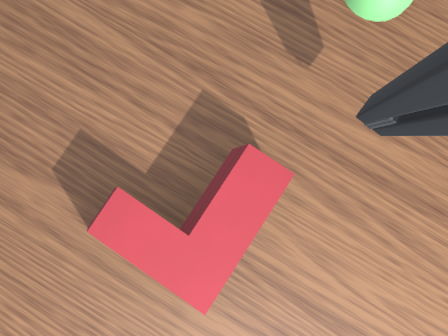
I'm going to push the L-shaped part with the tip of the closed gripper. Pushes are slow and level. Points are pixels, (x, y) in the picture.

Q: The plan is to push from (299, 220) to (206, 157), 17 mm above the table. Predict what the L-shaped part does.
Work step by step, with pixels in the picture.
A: In the picture, it goes mostly left.
The center of mass is at (191, 227).
The push's line passes above the center of mass.
Pushing left, above the center of mass, turns it counterclockwise.
Answer: It slides, and turns counterclockwise by about 45° (seen from above).
